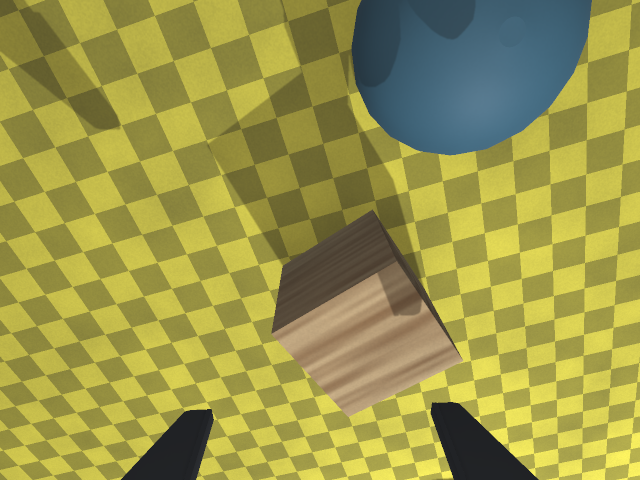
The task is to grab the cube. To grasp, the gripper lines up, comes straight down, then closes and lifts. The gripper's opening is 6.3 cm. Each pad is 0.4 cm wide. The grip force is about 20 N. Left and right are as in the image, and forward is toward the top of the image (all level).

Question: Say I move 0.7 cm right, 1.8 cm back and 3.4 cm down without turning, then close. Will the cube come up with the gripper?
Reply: No.

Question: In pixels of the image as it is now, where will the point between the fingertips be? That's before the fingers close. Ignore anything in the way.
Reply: [337, 371]

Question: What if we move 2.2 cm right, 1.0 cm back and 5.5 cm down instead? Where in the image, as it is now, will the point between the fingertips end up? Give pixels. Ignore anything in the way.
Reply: [368, 320]
